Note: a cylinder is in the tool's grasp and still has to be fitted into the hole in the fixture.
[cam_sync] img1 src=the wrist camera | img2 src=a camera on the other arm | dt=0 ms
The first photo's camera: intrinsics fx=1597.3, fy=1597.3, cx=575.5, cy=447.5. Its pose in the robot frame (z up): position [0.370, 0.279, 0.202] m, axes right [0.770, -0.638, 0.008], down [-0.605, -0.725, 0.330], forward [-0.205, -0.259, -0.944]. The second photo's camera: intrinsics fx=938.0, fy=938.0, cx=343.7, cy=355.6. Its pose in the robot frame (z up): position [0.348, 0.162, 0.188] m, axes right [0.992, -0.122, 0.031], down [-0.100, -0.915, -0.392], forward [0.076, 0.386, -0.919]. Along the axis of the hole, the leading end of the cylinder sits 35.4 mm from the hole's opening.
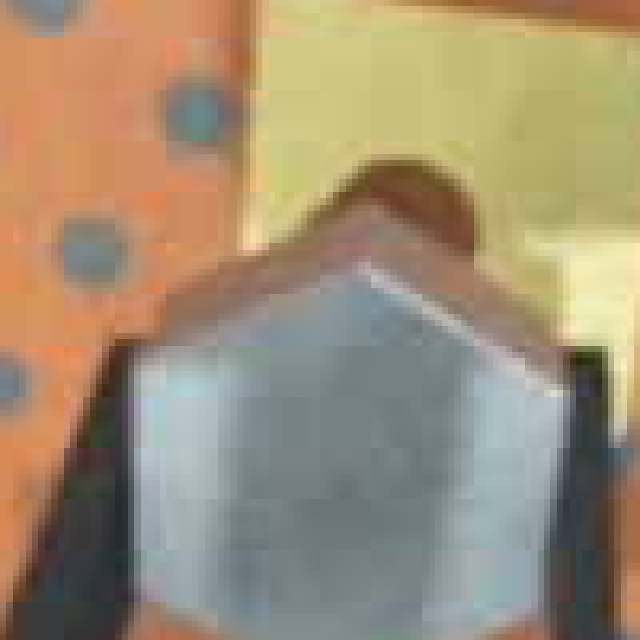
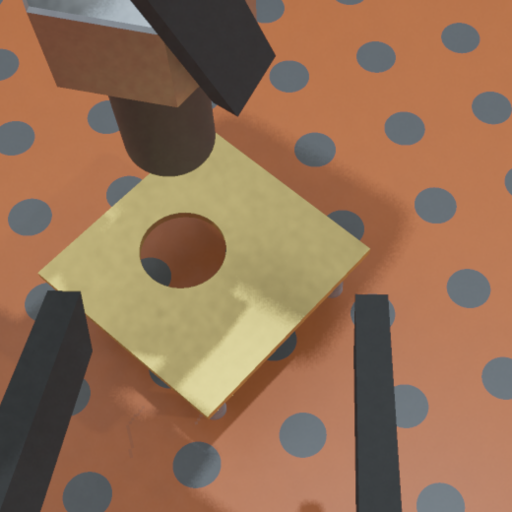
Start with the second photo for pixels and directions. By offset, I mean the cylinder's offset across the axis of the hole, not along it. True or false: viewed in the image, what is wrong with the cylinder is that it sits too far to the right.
True
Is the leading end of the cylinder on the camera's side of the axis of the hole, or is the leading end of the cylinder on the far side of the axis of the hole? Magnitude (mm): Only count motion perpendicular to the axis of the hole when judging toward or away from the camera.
far side, 2 mm
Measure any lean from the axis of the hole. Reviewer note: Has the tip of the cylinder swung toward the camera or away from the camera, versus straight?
The tip has swung 6° away from the camera.
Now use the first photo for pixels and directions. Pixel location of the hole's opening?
(402, 232)
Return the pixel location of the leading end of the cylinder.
(369, 273)
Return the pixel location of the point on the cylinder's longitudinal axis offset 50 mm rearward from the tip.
(348, 495)
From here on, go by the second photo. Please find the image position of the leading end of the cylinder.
(169, 135)
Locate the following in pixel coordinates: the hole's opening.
(182, 249)
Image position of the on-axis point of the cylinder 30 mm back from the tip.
(144, 28)
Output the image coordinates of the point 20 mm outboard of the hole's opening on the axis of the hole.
(169, 196)
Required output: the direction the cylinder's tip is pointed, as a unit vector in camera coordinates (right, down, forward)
[-0.06, 0.29, 0.96]
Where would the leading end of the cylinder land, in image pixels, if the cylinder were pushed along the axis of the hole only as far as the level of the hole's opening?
(193, 238)
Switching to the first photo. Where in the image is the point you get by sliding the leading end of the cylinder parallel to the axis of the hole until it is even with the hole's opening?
(403, 204)
